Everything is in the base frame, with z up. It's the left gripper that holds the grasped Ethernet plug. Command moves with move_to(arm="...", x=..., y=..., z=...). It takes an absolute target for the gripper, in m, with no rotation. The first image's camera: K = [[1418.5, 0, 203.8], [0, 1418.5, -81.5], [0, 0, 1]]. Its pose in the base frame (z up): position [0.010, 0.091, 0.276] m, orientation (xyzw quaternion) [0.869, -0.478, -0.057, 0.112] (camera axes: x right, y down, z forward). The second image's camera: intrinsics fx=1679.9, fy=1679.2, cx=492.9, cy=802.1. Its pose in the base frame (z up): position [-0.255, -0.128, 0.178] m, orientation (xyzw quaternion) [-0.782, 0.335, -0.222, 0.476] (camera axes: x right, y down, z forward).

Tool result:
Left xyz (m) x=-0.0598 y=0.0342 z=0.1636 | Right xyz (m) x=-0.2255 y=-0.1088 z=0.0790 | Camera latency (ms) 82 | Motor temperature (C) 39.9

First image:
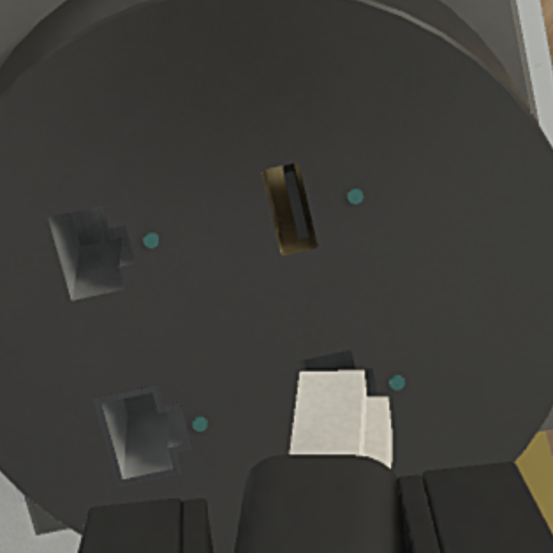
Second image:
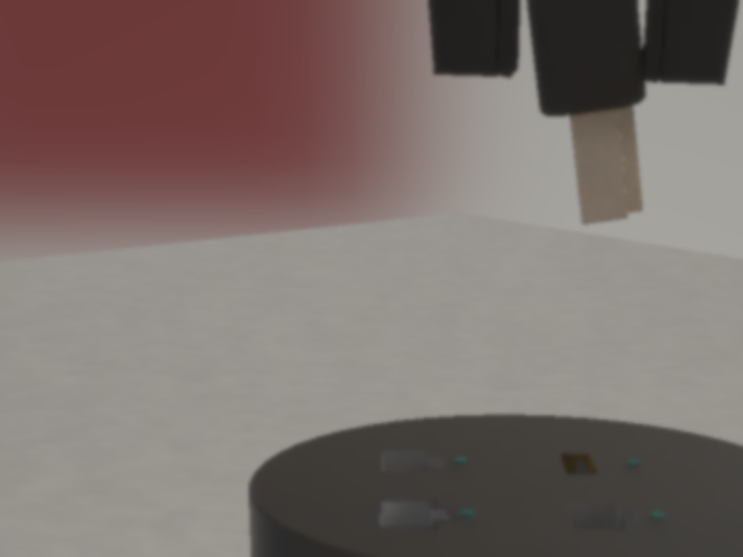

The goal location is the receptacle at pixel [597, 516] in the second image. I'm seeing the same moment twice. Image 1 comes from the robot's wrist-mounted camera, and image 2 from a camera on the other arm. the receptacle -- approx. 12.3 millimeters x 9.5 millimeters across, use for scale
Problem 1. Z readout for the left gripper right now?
0.1636 m
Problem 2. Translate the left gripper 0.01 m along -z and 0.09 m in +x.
move_to(arm="left", x=0.0302, y=0.0342, z=0.1536)
